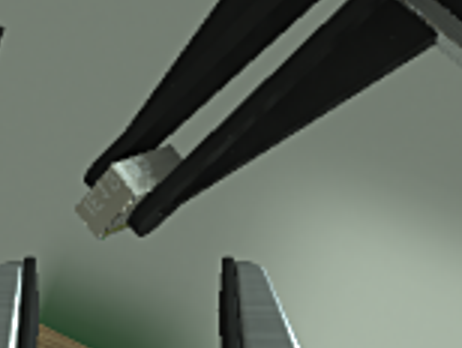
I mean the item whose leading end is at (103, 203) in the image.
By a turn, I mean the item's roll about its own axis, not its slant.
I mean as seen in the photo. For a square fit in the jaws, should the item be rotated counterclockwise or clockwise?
Counterclockwise
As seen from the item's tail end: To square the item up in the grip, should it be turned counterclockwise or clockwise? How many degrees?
Clockwise, 9°
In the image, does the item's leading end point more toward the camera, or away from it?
Toward
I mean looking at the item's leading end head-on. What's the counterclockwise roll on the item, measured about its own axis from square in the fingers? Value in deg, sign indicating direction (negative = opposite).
-9
